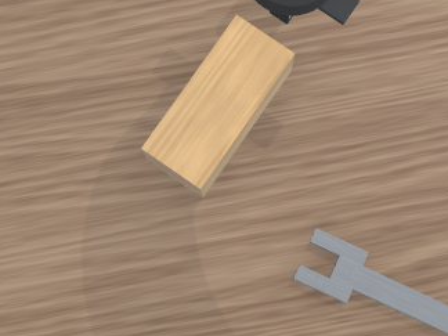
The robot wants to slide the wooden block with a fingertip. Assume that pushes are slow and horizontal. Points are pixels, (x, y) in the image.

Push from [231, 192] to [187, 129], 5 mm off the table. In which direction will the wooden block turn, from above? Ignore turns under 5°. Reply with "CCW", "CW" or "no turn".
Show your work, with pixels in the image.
In the image, it goes mostly up.
The center of mass is at [219, 108]. Projected to the push's height, it's at [219, 114].
The push's line passes left of the center of mass.
Pushing up, left of the center of mass, turns it clockwise.
Answer: CW
